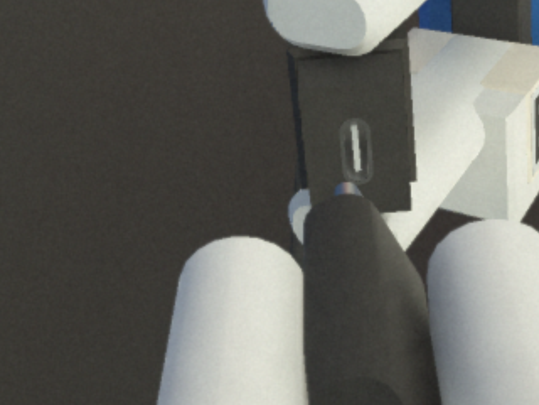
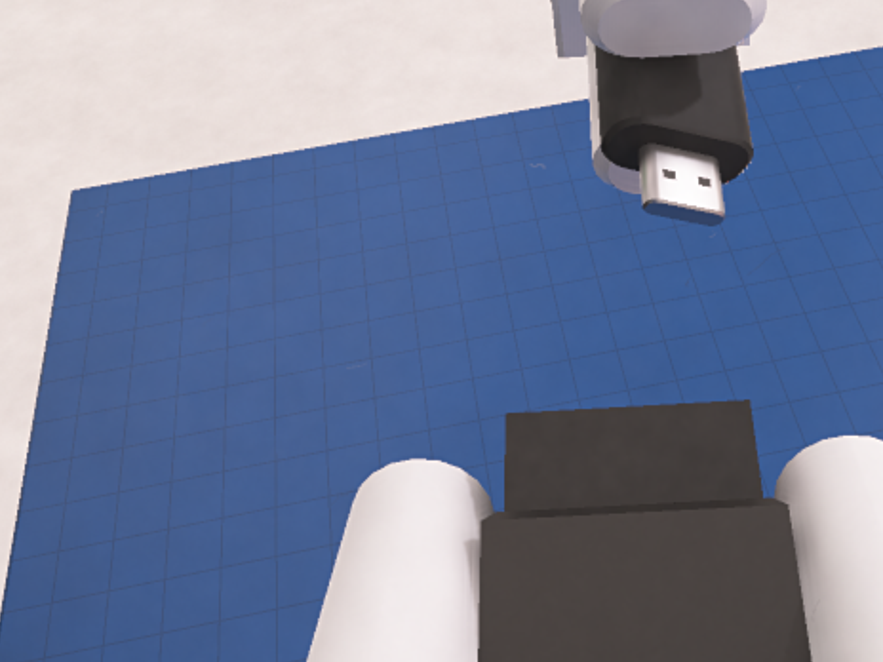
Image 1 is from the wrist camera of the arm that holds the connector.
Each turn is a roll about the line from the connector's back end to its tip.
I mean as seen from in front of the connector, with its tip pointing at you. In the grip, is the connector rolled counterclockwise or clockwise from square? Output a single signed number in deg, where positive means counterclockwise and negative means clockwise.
-24

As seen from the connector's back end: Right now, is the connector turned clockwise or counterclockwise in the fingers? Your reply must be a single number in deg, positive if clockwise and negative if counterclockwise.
-24

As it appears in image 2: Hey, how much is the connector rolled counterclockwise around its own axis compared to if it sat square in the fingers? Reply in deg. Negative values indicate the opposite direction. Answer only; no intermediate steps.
-24
